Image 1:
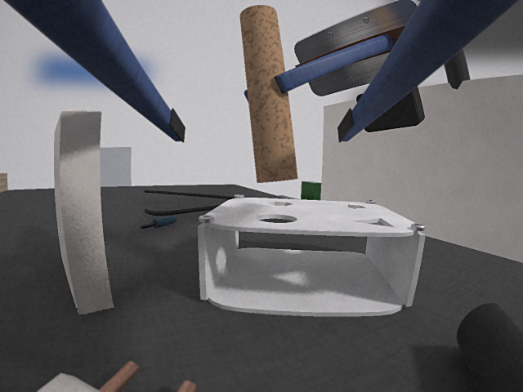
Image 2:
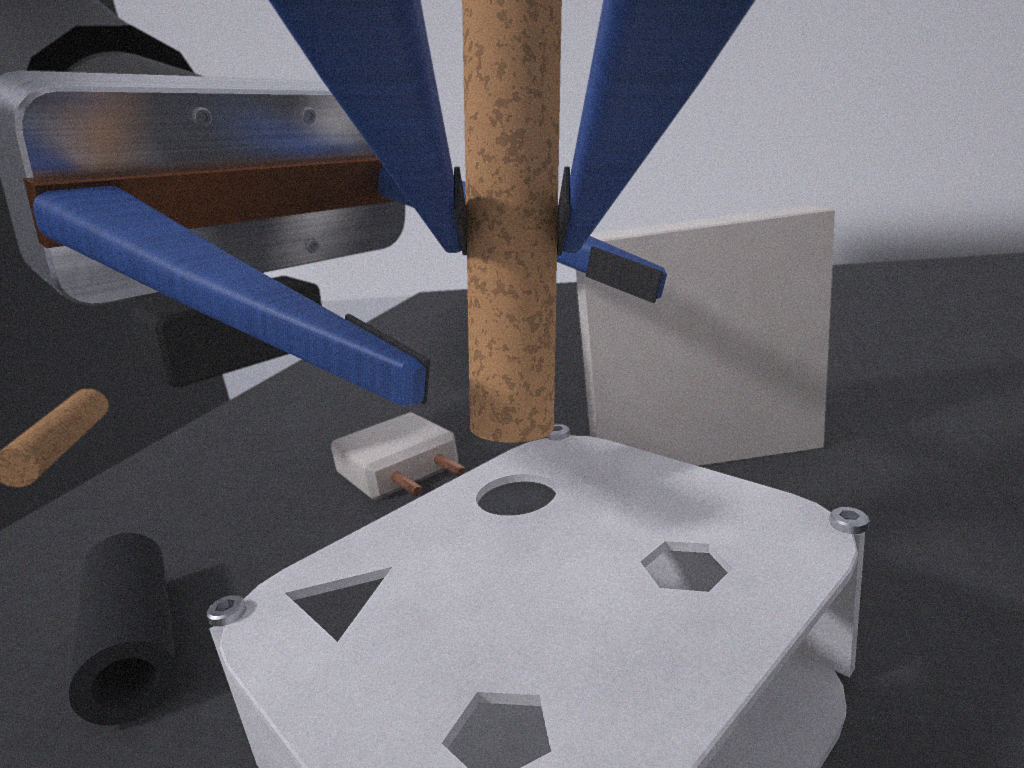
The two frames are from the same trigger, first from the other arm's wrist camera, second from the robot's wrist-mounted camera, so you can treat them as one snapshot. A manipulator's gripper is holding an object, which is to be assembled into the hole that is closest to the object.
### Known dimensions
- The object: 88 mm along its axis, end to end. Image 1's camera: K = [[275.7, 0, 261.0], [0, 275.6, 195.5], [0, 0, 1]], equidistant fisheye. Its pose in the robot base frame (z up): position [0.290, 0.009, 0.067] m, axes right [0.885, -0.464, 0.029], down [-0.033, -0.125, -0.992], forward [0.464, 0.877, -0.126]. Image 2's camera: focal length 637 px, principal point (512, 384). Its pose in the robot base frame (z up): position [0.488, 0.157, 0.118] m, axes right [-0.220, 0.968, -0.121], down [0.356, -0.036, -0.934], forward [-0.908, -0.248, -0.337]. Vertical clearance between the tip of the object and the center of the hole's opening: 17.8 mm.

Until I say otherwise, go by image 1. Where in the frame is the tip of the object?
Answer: (277, 180)
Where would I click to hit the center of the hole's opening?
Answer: (276, 218)
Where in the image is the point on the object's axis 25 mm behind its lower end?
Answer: (271, 128)
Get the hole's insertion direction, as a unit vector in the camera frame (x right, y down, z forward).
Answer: [-0.03, 0.99, 0.13]
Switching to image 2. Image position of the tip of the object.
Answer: (512, 427)
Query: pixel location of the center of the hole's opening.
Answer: (516, 493)
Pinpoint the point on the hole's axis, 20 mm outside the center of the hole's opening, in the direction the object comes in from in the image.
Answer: (505, 418)
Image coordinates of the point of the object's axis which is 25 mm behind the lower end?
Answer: (512, 321)
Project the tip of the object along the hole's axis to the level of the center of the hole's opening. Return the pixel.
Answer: (520, 494)
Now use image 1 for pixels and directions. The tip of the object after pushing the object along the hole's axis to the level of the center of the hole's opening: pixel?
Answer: (276, 217)
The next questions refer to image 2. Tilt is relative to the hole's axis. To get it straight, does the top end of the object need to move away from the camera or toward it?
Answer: Toward
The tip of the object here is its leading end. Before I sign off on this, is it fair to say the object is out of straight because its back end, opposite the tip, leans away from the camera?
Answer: Yes
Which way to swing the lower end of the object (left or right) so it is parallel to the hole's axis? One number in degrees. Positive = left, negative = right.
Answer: -7
